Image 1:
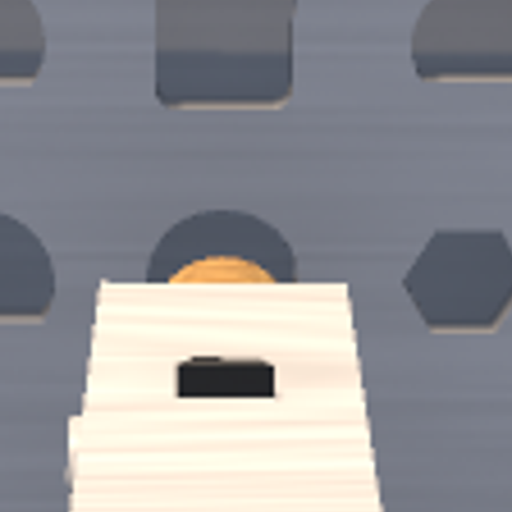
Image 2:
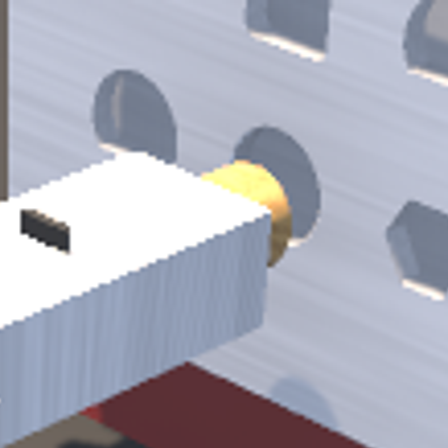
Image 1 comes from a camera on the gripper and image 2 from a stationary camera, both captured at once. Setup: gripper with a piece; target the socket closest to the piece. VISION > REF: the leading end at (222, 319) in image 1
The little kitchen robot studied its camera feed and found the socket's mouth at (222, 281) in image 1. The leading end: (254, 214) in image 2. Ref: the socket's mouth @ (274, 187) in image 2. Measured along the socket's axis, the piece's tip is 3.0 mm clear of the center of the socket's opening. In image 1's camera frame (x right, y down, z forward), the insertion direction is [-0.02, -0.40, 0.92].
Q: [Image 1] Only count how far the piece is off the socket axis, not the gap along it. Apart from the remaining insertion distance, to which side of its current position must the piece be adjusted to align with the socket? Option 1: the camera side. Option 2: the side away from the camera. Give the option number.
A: 1
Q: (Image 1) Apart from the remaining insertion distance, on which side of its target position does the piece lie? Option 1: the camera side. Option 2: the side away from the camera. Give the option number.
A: 2
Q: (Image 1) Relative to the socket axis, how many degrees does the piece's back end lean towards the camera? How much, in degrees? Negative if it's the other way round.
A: +1
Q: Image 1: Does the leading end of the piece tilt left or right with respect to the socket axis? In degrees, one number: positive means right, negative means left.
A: +1
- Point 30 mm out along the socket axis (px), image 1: (230, 432)
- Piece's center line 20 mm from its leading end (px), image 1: (223, 416)
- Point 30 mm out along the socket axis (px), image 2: (76, 276)
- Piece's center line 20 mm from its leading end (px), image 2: (121, 271)
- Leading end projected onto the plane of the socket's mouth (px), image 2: (272, 206)
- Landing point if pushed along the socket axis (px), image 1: (221, 305)
